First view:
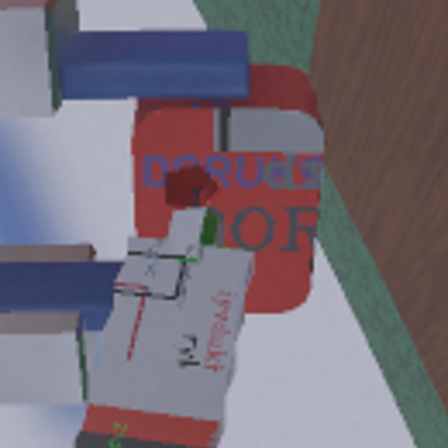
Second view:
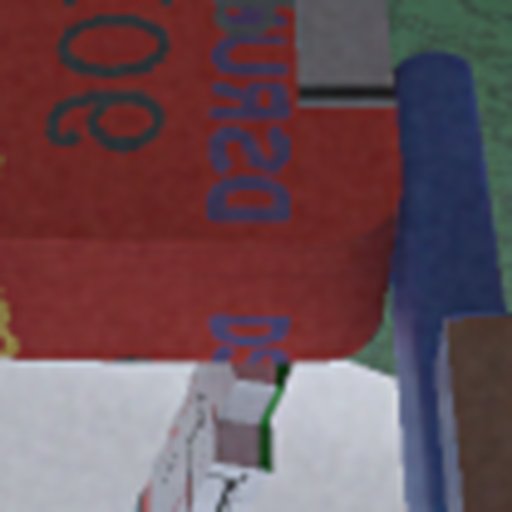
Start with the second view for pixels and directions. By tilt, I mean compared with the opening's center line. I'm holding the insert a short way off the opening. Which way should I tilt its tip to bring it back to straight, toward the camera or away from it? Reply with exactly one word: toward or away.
toward
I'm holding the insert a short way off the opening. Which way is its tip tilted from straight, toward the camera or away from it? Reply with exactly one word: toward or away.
away
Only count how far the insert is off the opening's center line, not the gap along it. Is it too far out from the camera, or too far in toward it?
Too far out from the camera, 1.0 mm.
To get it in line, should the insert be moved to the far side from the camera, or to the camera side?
To the camera side, 1.0 mm.
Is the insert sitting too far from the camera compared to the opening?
Yes
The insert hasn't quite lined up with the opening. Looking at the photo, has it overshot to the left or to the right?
It has overshot to the right.
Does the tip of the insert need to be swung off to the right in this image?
No.
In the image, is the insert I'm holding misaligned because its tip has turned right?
Yes
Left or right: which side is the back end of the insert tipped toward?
Left
